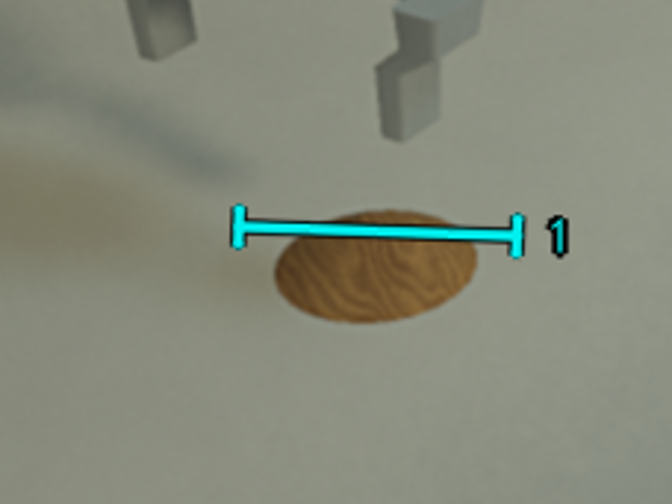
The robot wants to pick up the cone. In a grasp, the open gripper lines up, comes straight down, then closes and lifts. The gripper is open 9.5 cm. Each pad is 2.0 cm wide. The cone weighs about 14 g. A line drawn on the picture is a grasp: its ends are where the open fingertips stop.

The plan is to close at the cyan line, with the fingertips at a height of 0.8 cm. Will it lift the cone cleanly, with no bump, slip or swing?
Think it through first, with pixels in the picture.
Open fingertips: (238, 226) and (516, 235)
Way in: clear.
The fingers overlap it by 0.9 cm from their tips.
They meet a corner or a slope.
That's too steep for friction to hold.
Answer: No
